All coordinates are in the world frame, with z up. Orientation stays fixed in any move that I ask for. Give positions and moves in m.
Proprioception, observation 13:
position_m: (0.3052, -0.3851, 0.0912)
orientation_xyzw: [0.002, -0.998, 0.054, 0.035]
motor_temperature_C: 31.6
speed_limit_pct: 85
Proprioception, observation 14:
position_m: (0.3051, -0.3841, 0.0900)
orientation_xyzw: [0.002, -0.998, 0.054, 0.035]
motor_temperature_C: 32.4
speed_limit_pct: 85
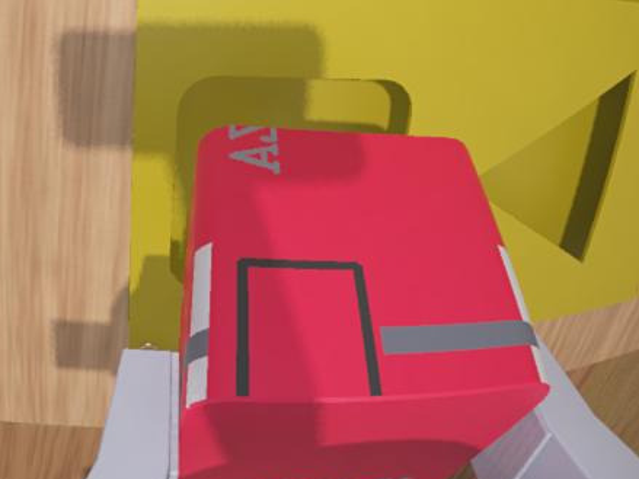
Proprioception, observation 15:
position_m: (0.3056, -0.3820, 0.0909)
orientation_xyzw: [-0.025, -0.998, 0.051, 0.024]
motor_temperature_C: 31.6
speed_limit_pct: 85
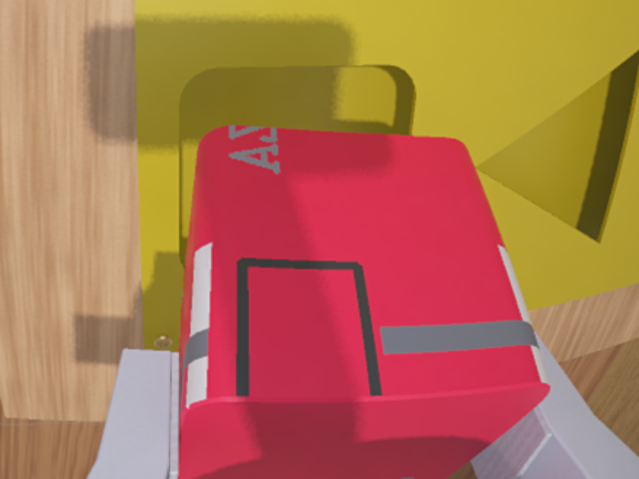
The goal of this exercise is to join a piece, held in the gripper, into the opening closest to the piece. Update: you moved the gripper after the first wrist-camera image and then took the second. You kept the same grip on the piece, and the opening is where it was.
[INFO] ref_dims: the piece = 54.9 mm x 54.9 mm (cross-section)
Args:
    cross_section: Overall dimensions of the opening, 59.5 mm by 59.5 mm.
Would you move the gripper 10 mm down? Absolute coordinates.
(0.3056, -0.3820, 0.0809)

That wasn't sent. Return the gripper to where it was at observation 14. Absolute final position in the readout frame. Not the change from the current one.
(0.3051, -0.3841, 0.0900)

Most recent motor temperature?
31.6 C
